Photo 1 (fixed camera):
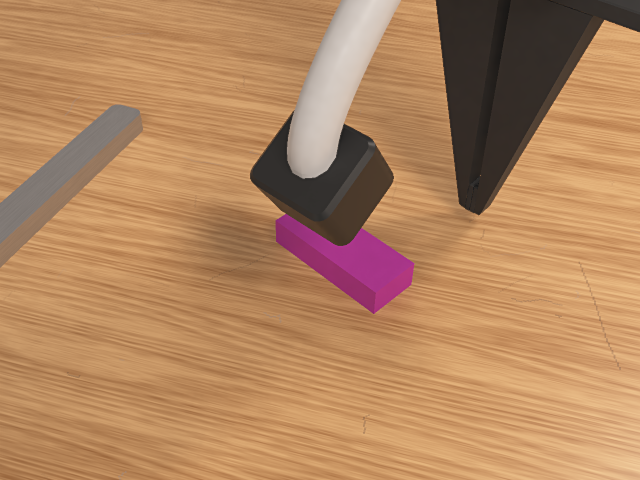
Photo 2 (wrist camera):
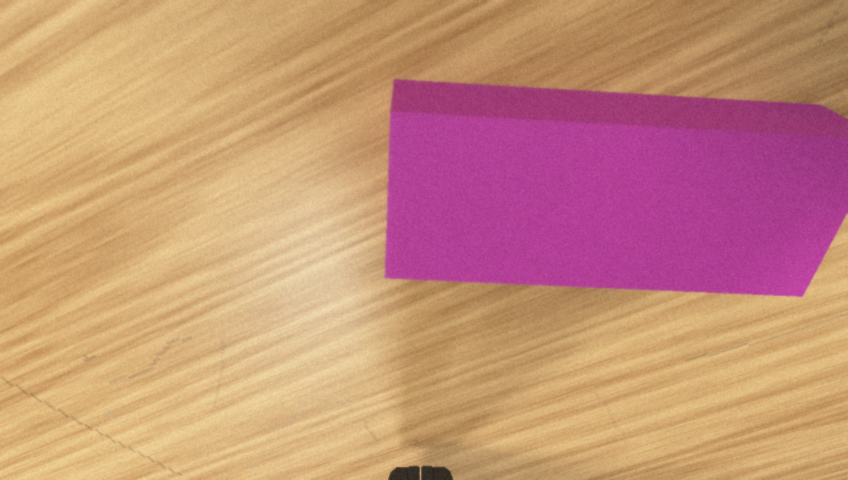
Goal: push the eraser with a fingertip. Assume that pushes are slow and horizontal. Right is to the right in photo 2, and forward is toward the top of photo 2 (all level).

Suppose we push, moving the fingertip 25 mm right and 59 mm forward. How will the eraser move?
It slides along with almost no turn.
